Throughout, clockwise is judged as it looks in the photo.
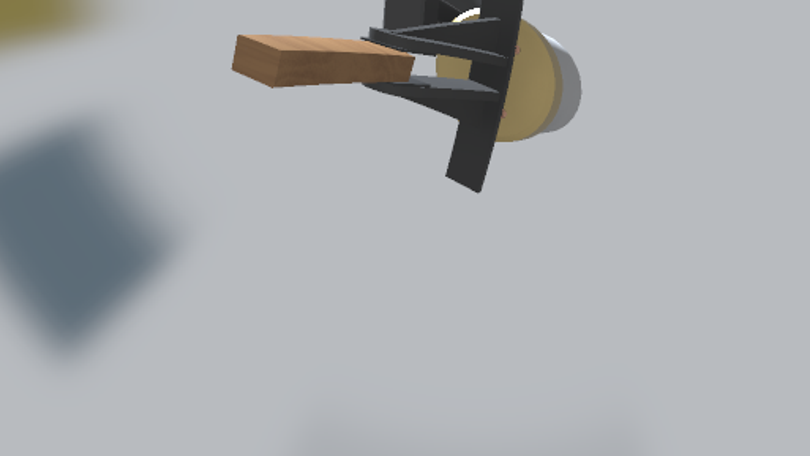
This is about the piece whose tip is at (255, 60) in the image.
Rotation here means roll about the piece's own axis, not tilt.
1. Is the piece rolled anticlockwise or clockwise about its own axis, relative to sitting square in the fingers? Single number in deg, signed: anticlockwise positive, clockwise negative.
-7
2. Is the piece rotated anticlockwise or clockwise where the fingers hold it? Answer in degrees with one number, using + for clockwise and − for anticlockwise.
7
